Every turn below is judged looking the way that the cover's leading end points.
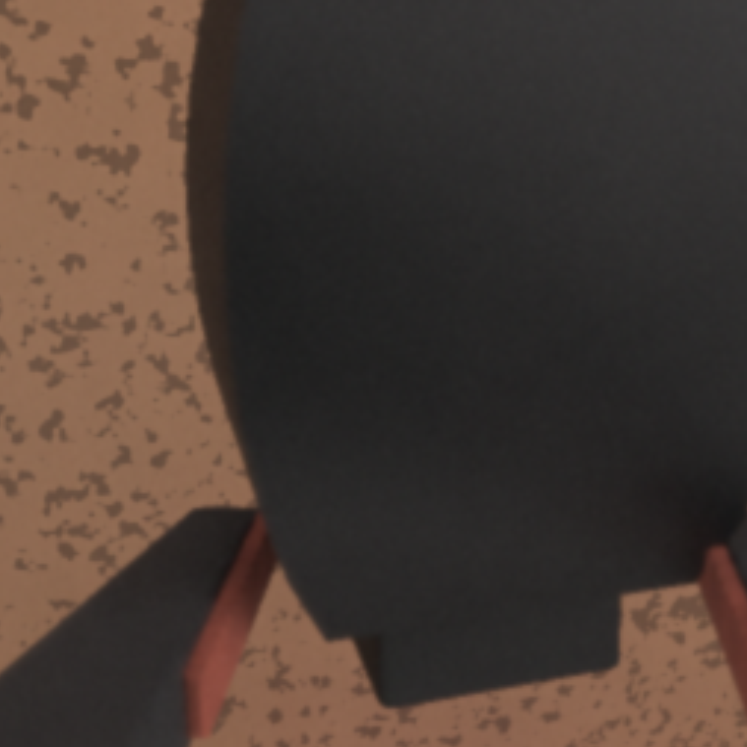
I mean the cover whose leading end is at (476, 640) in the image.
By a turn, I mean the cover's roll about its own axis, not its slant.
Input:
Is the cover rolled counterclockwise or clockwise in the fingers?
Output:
Counterclockwise
